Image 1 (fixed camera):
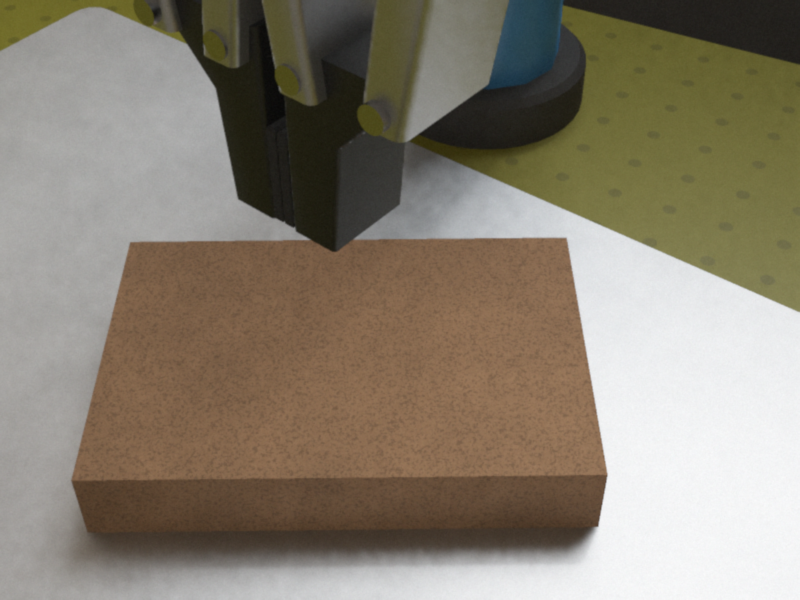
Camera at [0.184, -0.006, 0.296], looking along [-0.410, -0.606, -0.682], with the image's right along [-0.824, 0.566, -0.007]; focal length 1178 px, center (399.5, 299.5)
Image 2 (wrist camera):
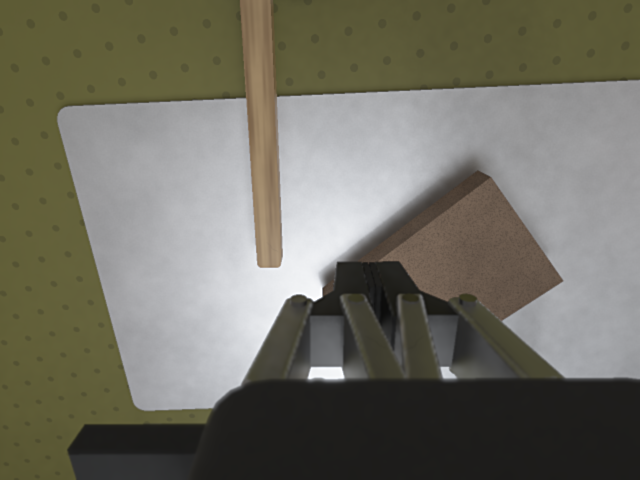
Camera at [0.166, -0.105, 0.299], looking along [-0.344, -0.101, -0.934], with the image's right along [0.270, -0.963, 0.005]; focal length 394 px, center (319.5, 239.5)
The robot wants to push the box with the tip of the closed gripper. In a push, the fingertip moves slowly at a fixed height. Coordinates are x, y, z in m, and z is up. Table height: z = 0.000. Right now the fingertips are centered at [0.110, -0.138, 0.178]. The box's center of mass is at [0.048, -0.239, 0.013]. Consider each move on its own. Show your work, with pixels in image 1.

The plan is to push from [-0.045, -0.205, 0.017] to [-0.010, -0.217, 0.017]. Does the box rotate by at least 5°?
Center of mass: [346, 373]
Path: [627, 309] to [523, 330]
Looking along the push, its line passes 0.001 m left of the center of mass.
That leaves almost no lever to turn it.
Answer: No

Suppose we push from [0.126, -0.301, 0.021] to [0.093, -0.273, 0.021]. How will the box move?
Center of mass: [346, 373]
Path: [44, 342] to [172, 349]
Looking along the push, its line passes 0.002 m right of the center of mass.
That leaves almost no lever to turn it.
Answer: It slides along with almost no turn.

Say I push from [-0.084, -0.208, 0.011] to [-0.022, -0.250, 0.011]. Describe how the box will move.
Center of mass: [346, 373]
Path: [697, 275] to [492, 277]
Looking along the push, its line passes 0.049 m right of the center of mass.
Pushing on the right turns it counterclockwise.
Answer: It slides, and turns counterclockwise by about 15° (seen from above).

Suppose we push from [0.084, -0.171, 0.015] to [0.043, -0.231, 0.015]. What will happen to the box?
Center of mass: [346, 373]
Path: [368, 561] to [370, 375]
Looking along the push, its line passes 0.008 m right of the center of mass.
Pushing on the right turns it counterclockwise.
Answer: It slides, and turns counterclockwise by about 5° (seen from above).

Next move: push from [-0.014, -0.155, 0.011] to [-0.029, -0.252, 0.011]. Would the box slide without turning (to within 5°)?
Center of mass: [346, 373]
Path: [657, 455] to [504, 267]
Looking along the push, its line passes 0.074 m right of the center of mass.
Pushing on the right turns it counterclockwise.
Answer: No.

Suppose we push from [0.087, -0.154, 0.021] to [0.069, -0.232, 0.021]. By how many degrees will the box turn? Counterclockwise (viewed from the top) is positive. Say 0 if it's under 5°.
Center of mass: [346, 373]
Path: [391, 598] to [300, 393]
Looking along the push, its line passes 0.019 m left of the center of mass.
Pushing on the left turns it clockwise.
Answer: -19

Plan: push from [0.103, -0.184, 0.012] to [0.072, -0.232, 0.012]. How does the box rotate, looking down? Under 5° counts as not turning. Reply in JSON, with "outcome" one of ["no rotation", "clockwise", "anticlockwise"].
Center of mass: [346, 373]
Path: [287, 570] to [294, 418]
Looking along the push, its line passes 0.017 m left of the center of mass.
Pushing on the left turns it clockwise.
Answer: {"outcome": "clockwise"}

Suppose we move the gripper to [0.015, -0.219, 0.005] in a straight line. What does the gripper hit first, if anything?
Path of the gripper's tip: [318, 200] to [461, 384]
Height above the table: 0.178 m to 0.005 m
After 0.190 m, a finger hits the box at [436, 385].
Answer: The box
